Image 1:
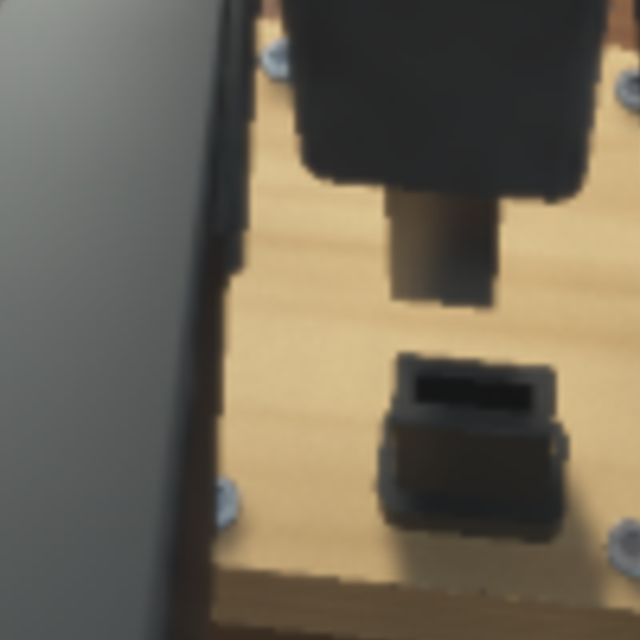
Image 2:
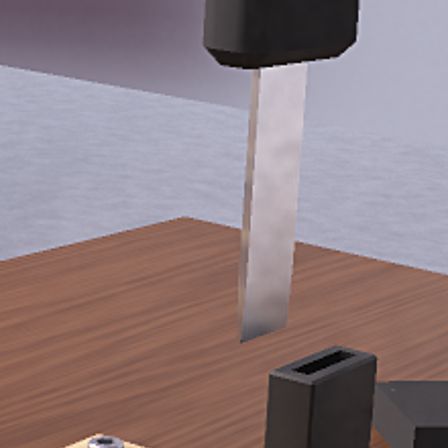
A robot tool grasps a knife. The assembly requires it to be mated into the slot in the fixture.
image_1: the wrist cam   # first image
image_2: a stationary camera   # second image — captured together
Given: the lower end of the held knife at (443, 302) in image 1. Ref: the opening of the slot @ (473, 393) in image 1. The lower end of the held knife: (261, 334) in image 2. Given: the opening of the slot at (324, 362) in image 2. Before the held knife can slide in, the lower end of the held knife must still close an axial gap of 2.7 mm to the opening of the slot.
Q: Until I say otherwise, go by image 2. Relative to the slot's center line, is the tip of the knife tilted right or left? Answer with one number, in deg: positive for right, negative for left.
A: 0
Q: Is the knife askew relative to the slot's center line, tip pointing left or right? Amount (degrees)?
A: 0 degrees
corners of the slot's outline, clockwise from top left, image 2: (290, 370), (340, 350), (357, 354), (308, 375)
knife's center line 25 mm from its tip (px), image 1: (443, 193)
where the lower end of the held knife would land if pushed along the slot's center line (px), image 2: (260, 356)
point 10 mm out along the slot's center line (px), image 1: (474, 355)
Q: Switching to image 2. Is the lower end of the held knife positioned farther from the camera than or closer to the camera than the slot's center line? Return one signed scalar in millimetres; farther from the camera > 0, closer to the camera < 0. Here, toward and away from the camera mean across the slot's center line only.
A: 0.6
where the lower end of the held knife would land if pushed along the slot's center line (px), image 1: (443, 313)
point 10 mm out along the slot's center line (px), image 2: (331, 282)
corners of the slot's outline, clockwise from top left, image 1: (414, 373), (535, 385), (534, 413), (411, 401)
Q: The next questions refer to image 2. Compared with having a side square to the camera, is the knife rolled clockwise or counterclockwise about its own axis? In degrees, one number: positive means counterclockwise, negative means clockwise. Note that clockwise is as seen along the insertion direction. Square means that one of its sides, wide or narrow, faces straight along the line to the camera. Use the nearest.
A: -32
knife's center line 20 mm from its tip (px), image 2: (273, 171)
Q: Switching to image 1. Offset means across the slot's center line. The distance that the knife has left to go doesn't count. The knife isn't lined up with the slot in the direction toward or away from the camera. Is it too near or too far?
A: Too far
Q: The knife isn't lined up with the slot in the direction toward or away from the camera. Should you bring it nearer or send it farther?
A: Nearer
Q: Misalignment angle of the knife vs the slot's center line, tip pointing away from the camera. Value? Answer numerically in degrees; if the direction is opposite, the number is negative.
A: 0
